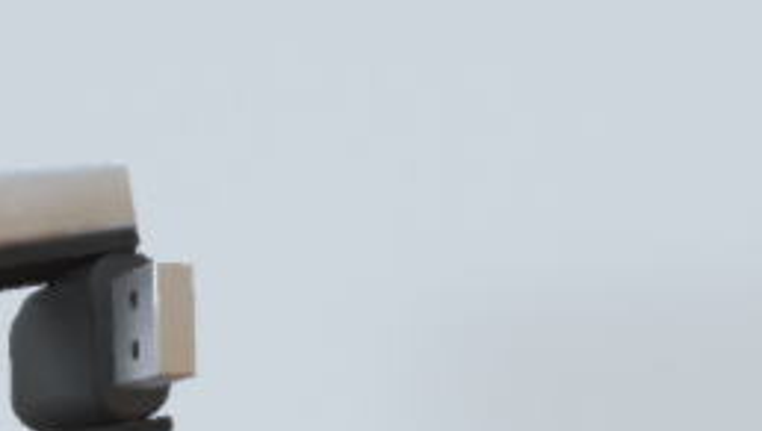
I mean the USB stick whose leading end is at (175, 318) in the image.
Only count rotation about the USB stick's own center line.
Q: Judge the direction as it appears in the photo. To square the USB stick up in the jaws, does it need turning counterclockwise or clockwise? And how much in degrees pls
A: 9 degrees counterclockwise
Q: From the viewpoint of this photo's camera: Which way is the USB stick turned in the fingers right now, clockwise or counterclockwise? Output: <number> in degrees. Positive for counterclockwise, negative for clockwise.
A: -9
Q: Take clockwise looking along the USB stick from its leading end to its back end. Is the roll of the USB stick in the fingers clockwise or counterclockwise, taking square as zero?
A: Clockwise
